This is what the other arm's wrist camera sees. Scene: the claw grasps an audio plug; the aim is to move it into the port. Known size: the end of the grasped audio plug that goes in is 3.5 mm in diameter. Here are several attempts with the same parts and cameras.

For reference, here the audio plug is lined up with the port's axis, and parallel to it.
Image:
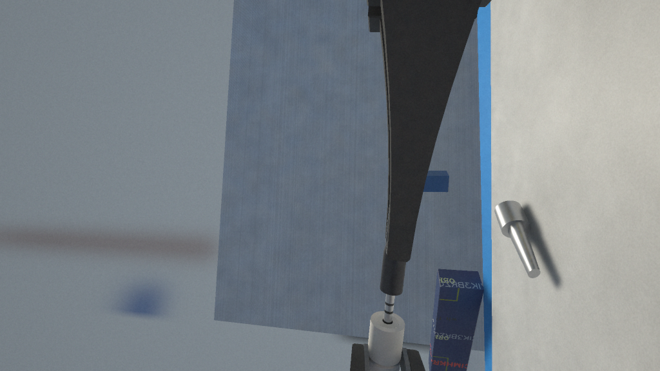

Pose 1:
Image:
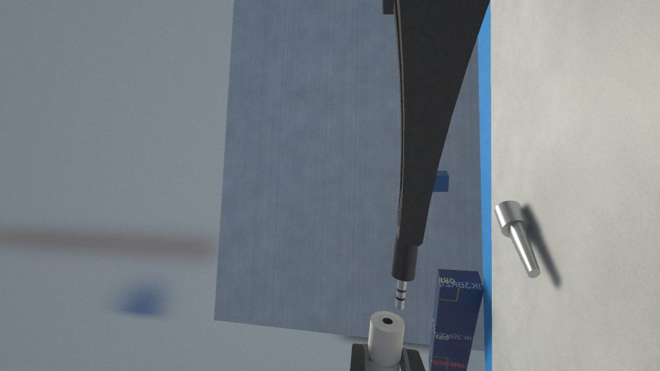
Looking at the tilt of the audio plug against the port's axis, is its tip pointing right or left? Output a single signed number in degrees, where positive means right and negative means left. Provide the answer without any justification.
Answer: 0
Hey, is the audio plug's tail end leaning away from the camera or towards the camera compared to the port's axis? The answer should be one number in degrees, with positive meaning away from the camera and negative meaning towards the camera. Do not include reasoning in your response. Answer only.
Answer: 0
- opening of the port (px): (387,321)

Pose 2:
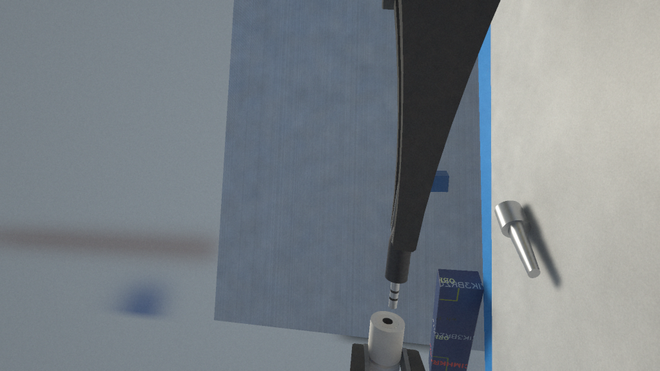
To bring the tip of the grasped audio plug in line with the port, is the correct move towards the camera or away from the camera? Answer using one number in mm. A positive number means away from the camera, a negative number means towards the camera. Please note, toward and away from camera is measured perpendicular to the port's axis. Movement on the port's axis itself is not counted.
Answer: -3.0
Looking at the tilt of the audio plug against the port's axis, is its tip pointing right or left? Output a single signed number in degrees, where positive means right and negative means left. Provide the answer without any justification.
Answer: 0
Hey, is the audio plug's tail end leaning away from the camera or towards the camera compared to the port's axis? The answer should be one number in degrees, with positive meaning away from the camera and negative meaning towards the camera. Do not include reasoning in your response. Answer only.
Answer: -4
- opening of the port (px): (387,321)
